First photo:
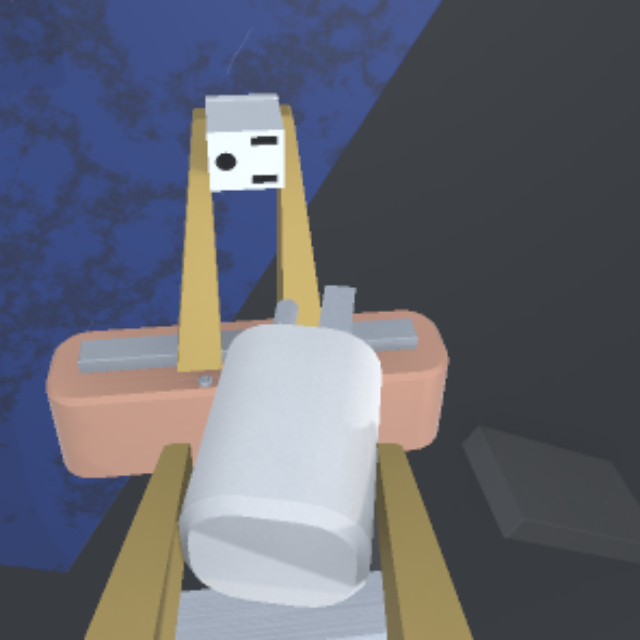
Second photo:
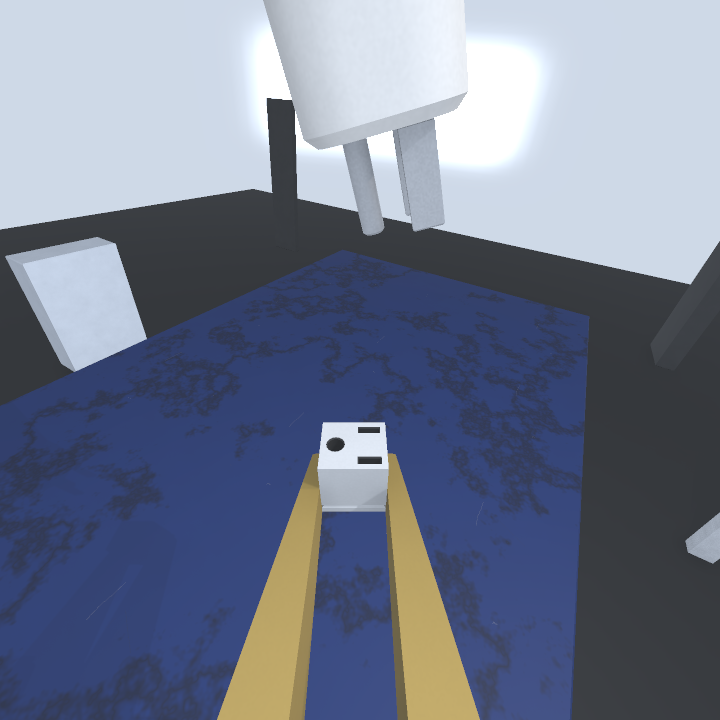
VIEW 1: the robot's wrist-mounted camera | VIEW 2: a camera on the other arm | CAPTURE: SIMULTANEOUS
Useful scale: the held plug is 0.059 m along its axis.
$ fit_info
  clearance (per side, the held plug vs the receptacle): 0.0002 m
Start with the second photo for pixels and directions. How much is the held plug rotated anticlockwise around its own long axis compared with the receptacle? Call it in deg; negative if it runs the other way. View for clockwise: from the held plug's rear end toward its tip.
0
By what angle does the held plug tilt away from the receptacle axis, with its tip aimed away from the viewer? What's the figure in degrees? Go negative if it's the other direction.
1
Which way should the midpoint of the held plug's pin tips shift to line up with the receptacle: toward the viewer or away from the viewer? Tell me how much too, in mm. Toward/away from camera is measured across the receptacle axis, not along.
3.3 mm toward
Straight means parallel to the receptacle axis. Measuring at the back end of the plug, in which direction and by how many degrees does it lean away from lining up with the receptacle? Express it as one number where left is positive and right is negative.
+14°
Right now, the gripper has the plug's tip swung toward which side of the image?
Right
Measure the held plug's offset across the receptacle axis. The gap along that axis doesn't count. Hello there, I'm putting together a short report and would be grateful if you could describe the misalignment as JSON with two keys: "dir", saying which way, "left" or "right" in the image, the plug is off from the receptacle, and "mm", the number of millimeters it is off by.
{"dir": "right", "mm": 10.8}
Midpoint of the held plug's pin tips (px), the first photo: (315, 308)
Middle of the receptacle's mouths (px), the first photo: (246, 161)
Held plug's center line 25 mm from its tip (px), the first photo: (300, 396)
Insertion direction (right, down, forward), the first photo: [-0.12, -0.59, 0.80]
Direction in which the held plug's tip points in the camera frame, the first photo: [0.12, -0.59, 0.80]
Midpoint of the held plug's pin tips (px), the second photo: (400, 225)
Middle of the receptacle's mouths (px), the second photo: (353, 444)
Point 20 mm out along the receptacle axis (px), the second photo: (352, 398)
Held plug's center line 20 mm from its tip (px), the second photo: (381, 116)
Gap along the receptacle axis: 68.0 mm
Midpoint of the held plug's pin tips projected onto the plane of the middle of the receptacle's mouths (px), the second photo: (386, 437)
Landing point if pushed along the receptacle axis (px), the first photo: (284, 150)
